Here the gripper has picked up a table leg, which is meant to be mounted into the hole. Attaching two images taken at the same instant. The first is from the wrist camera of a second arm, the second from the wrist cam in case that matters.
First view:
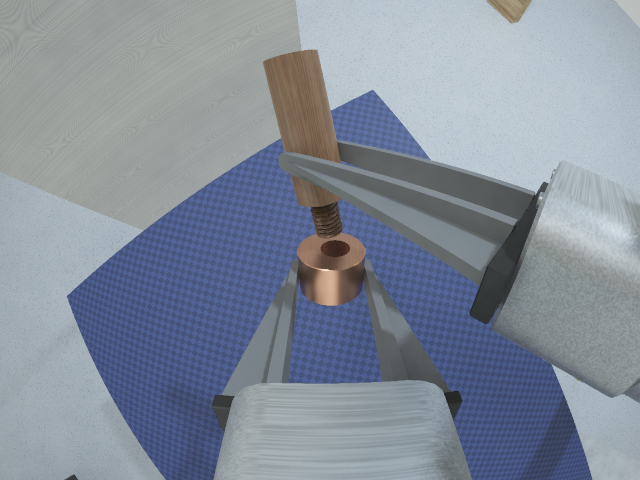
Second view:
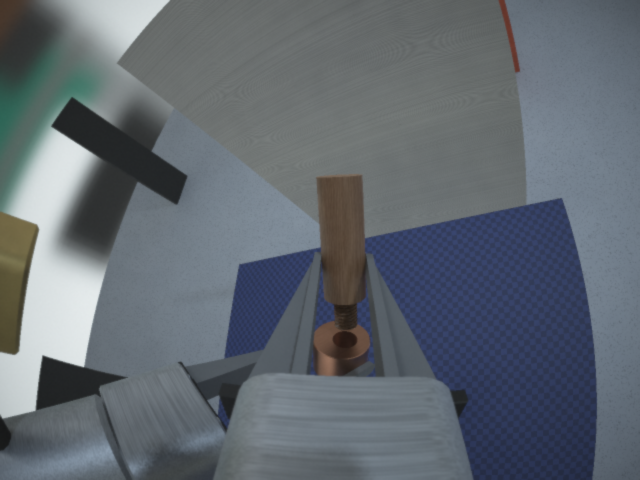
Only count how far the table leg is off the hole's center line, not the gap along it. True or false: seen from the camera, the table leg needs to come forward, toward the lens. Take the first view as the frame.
True
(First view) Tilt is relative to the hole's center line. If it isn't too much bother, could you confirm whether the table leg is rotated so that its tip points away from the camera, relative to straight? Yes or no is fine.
No
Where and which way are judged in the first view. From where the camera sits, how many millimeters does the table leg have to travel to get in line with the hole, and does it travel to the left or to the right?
3.3 mm, to the right
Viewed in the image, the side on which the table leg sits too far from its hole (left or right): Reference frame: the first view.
Left
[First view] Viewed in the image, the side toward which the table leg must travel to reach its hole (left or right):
Right
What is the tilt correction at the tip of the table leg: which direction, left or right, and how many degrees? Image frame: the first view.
Left, 10.8°
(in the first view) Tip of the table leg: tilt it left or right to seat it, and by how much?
Left by 10.8°
